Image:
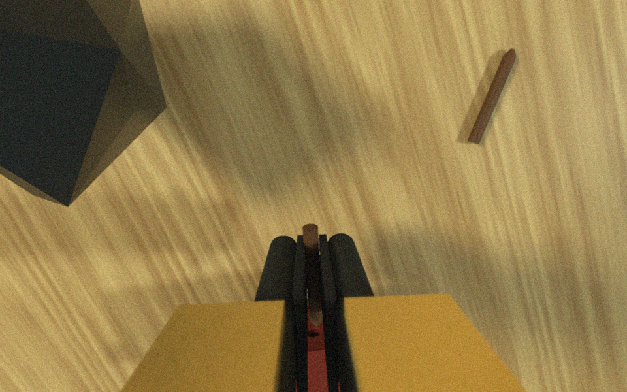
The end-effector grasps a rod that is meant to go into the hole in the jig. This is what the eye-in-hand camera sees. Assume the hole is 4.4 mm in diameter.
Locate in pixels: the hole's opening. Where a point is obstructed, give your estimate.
(313, 332)
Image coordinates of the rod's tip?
(316, 324)
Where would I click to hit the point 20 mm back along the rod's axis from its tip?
(312, 267)
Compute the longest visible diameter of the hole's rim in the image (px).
14
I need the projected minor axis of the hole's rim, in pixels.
9
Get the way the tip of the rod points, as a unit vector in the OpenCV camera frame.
[0.06, 0.93, 0.37]
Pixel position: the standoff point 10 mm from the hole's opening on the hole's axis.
(307, 304)
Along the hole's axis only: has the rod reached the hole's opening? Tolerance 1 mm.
no
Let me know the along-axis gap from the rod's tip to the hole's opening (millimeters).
5.5
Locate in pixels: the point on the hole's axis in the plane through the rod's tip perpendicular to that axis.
(310, 317)
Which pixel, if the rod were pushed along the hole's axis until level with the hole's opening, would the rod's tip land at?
(320, 340)
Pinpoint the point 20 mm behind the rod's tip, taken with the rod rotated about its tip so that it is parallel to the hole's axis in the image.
(303, 264)
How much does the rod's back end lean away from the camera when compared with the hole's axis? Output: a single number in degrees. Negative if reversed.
-7
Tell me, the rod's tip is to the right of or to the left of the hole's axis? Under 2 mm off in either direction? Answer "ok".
ok
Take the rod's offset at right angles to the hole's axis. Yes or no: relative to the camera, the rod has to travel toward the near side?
No
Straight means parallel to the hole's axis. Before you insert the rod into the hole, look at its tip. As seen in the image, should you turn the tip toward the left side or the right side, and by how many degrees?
The right side, 6 degrees
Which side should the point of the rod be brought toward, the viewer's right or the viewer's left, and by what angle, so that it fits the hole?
The viewer's right, 6°
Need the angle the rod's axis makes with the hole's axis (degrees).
10
